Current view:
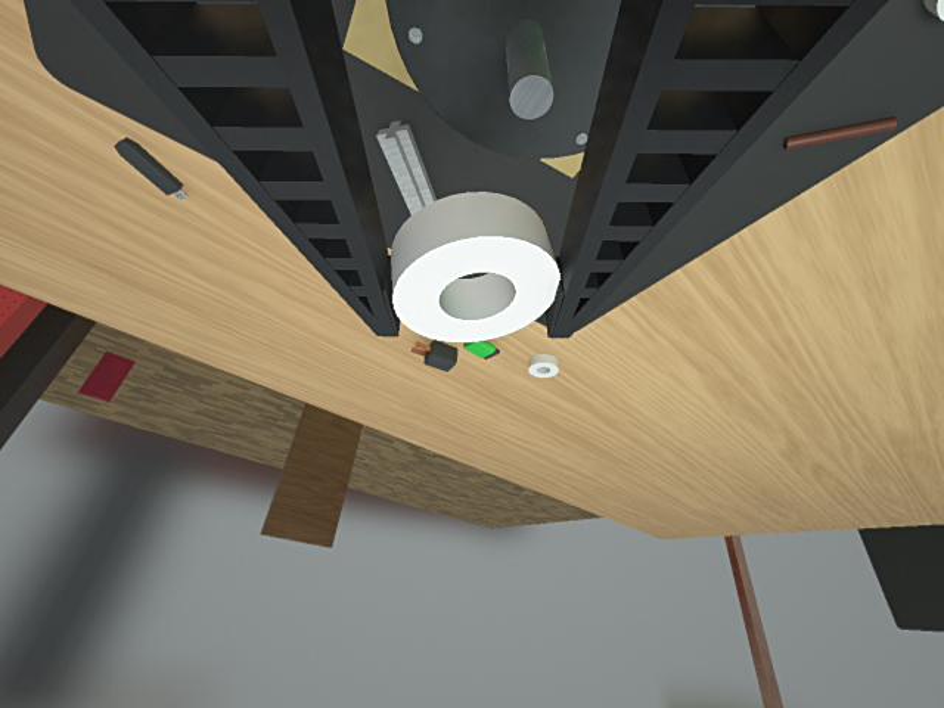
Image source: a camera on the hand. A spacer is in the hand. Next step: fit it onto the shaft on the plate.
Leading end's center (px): [469, 255]
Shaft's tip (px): [531, 98]
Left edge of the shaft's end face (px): [509, 100]
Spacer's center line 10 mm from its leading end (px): [476, 291]
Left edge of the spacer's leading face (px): [393, 269]
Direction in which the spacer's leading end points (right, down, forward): [-0.14, -0.84, 0.53]
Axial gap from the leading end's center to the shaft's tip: 59 mm
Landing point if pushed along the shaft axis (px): [472, 103]
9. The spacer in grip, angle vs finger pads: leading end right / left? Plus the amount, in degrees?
8° left
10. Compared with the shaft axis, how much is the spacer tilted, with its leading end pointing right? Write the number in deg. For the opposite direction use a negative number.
-8
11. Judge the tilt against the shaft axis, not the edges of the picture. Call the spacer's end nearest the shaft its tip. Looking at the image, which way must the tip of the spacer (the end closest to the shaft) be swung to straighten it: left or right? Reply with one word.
right
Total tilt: 8°
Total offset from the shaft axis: 17 mm
